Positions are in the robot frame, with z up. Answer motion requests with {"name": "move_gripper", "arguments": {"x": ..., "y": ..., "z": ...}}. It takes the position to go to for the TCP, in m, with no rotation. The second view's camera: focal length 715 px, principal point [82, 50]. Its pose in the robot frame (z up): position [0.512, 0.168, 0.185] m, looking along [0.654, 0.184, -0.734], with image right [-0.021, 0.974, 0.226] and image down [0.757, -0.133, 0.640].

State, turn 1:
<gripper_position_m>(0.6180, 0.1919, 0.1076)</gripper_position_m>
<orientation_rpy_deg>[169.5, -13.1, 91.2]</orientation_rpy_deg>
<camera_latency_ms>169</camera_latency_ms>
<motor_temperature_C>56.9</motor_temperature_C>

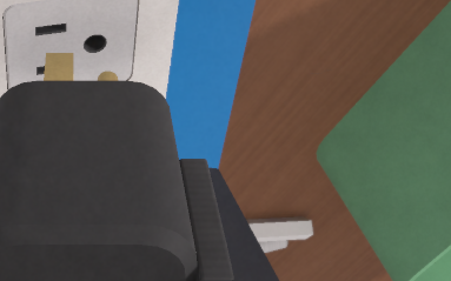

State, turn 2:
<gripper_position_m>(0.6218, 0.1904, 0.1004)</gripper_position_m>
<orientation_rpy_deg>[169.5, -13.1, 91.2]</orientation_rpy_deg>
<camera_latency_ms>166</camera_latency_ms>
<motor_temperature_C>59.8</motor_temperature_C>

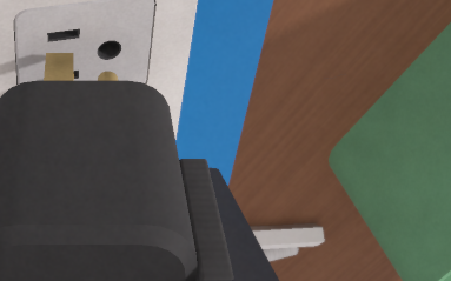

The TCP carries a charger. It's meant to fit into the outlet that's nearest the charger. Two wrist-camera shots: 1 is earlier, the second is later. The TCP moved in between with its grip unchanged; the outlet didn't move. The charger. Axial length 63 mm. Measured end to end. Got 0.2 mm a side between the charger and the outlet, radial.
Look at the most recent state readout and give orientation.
[169.5, -13.1, 91.2]

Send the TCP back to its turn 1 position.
{"name": "move_gripper", "arguments": {"x": 0.6180, "y": 0.1919, "z": 0.1076}}

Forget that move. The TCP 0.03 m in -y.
{"name": "move_gripper", "arguments": {"x": 0.6218, "y": 0.1604, "z": 0.1004}}
